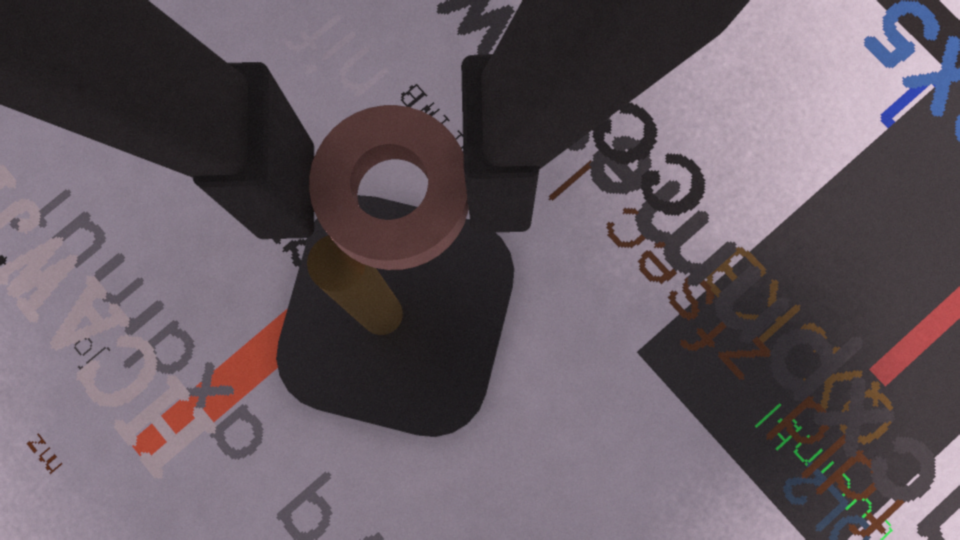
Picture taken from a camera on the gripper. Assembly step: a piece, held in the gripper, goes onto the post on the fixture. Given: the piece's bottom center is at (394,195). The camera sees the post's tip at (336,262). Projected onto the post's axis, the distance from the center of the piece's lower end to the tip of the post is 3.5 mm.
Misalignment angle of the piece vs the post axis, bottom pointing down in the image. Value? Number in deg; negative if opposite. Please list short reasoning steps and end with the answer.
Bottom at (394,195)
10 mm back along its center line: (387,178)
If it were straight, that would be at (387,178)
The difference has a component of 0.0 px down in the image
At about 6.7 px/mm, that's 0.0 / 6.7 = 0.0 mm
Its top leans asin(0.0 / 10) = 0° that way
Answer: 0
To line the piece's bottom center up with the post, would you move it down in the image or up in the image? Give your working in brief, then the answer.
Bottom at (394,195), post at (336,262)
Gap along the axis ≈ 3.5 mm
Pushed straight on, it lands at (396,200)
Its miss has a component of 61.8 px up in the image
Scale that way ≈ 6.23 px/mm
Offset = 61.8 / 6.23 = 9.9 mm
Answer: down
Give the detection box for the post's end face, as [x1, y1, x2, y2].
[307, 234, 365, 291]
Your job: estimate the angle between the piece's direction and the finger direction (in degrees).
0°
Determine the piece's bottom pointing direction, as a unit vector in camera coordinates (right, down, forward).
[0.02, 0.17, 0.99]
